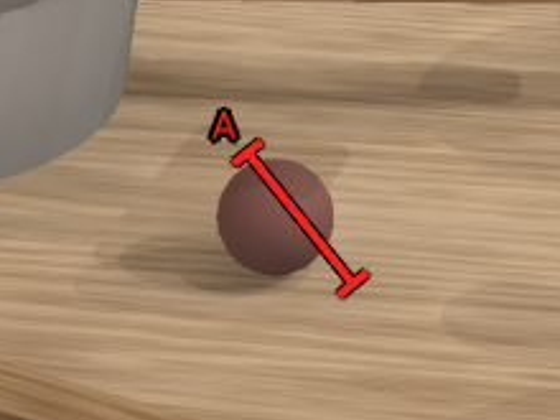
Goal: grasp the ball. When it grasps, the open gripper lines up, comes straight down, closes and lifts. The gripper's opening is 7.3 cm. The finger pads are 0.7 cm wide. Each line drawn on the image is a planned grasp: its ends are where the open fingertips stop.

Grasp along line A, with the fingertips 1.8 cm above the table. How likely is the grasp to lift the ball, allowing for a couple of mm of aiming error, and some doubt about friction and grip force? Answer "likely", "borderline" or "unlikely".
likely
